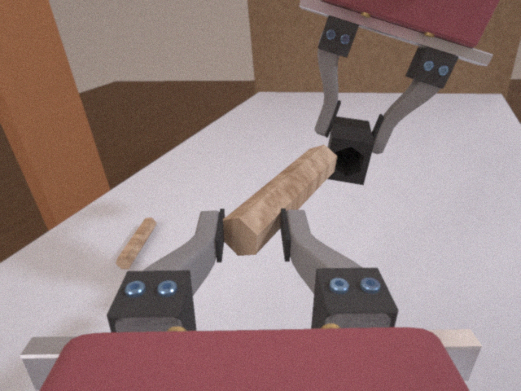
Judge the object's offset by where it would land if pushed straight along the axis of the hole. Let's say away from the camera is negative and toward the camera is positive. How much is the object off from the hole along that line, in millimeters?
+4.3 mm
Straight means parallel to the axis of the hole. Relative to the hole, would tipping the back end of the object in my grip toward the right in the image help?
Yes
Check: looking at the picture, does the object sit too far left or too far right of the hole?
Too far left
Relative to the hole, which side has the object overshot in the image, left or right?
Left
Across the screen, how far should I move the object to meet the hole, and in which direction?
14.1 mm to the right
